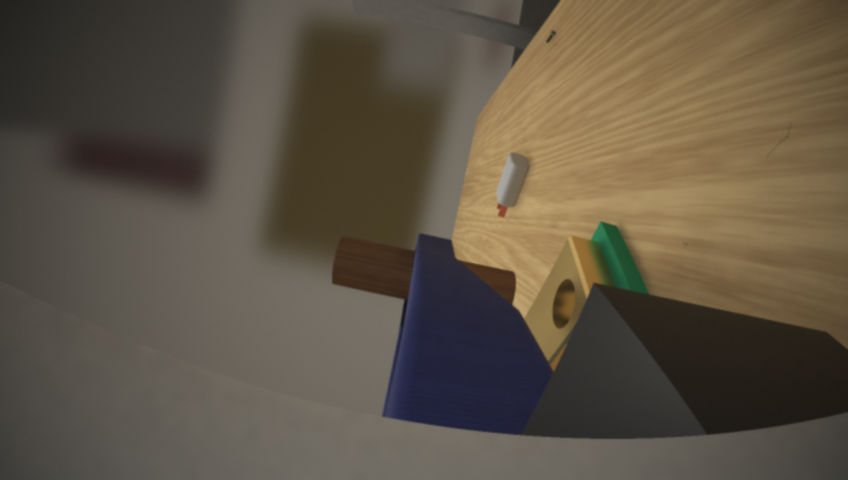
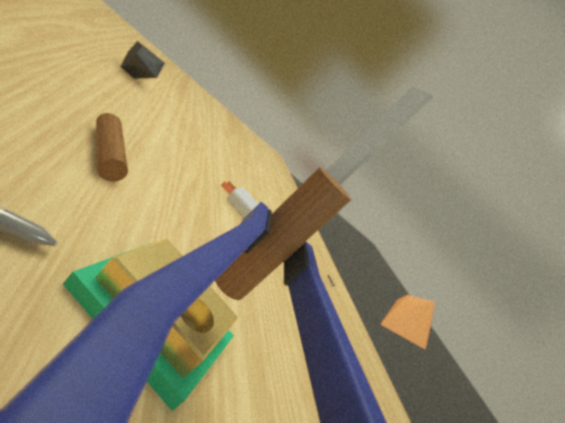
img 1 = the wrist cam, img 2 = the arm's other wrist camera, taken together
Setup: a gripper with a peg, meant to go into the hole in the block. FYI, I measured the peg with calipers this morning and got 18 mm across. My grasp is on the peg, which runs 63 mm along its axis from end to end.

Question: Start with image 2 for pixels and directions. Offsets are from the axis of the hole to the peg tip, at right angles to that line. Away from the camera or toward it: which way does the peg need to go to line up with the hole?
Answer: away
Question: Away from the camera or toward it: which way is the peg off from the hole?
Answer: toward
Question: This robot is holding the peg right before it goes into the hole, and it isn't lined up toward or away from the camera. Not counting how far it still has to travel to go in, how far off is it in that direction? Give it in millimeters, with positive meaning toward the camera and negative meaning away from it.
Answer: +1 mm
